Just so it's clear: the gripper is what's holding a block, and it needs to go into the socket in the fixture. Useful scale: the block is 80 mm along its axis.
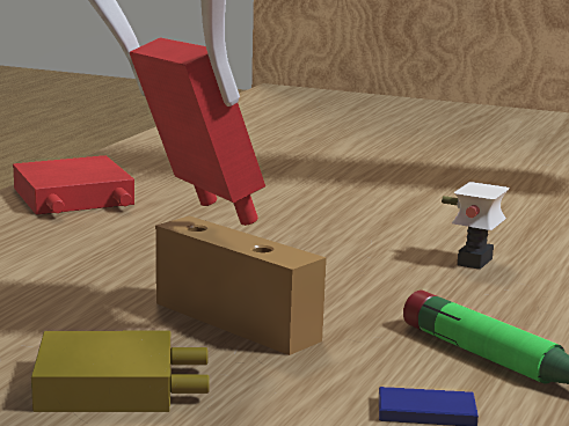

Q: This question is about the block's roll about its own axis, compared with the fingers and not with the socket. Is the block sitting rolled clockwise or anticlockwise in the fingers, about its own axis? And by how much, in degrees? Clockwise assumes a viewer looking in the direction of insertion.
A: 9 degrees clockwise
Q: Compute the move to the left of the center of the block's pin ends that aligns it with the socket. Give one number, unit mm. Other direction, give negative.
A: 0.0
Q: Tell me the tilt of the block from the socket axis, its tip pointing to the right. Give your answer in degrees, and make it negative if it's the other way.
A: 19
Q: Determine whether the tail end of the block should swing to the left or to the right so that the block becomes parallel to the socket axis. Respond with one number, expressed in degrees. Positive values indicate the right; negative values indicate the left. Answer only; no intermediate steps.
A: 19
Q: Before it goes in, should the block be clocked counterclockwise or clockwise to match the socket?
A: counterclockwise
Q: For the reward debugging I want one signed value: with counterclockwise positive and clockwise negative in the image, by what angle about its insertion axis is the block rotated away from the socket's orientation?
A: -19°
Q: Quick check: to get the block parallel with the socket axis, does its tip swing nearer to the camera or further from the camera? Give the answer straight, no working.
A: nearer
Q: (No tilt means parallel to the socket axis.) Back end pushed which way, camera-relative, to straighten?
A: Away from the camera.
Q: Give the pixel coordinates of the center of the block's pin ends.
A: [228, 211]
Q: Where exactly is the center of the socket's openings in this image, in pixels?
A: [228, 238]
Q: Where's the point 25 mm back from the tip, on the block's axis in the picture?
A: [211, 163]
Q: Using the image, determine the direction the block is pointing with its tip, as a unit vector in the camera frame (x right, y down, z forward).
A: [0.33, 0.84, 0.42]
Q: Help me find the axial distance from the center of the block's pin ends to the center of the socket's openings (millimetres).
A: 13.0
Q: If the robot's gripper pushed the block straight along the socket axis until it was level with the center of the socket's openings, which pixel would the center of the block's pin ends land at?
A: [228, 238]
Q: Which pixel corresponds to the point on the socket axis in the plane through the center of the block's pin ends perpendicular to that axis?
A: [228, 211]
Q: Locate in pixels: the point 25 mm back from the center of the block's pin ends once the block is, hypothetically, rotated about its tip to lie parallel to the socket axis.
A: [229, 159]
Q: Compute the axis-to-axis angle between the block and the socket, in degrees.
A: 20
